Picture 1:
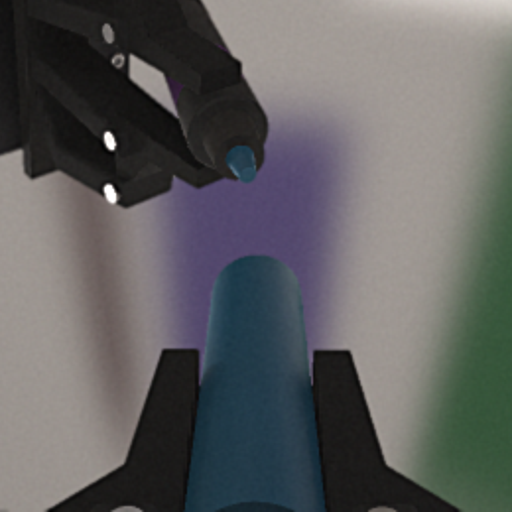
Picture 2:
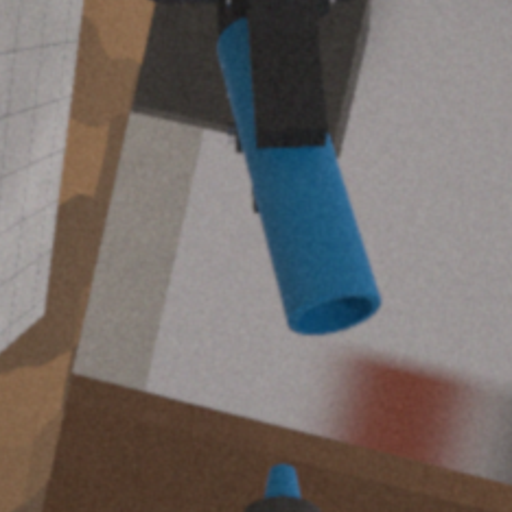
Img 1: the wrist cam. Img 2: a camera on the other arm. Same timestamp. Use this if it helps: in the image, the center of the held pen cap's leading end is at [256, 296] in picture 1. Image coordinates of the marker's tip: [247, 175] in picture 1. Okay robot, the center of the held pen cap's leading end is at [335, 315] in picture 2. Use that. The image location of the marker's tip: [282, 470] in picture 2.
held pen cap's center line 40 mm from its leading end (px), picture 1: [255, 454]

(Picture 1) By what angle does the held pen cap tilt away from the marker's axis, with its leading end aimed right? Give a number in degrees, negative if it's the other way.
+9

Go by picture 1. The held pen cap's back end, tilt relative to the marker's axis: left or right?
left
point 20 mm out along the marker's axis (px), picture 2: [282, 355]
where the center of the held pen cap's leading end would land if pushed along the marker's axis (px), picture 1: [225, 213]
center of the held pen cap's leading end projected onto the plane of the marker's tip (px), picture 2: [342, 455]
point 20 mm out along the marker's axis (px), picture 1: [275, 236]

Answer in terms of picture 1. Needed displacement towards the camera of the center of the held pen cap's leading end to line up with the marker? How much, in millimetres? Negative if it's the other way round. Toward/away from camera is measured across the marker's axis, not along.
+6.1

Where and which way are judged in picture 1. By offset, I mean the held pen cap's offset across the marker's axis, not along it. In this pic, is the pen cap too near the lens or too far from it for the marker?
Too far
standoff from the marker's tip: 24.7 mm

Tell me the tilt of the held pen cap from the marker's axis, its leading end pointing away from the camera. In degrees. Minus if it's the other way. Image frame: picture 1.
+18
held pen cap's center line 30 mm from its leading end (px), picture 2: [290, 159]

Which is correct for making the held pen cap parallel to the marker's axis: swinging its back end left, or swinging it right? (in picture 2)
right

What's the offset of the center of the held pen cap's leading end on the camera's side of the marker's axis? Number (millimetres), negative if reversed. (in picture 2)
+3.8

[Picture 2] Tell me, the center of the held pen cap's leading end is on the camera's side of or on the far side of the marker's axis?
camera's side
